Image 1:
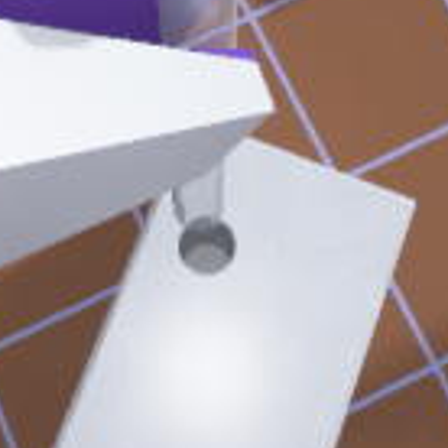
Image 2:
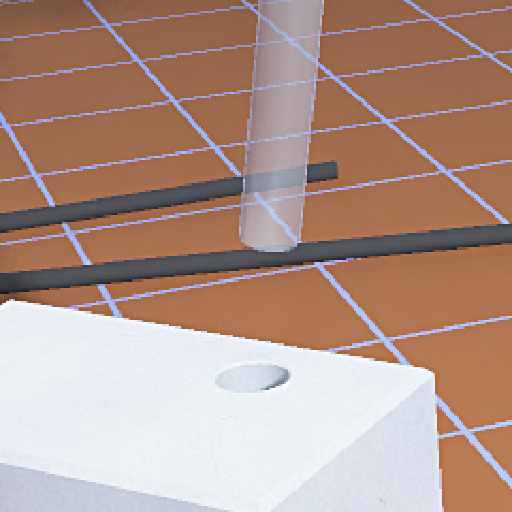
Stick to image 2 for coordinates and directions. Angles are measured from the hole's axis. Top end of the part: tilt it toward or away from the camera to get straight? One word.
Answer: away
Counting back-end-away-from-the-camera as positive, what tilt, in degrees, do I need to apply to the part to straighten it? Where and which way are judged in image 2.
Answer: 3 degrees
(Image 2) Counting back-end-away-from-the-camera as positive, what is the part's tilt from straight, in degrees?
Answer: -3 degrees
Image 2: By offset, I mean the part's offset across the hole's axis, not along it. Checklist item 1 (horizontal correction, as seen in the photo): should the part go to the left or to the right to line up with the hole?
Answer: Left
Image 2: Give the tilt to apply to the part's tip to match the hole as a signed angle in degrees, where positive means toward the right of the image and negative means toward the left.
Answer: +9°
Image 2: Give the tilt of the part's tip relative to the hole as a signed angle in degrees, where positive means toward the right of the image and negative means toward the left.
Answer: -9°
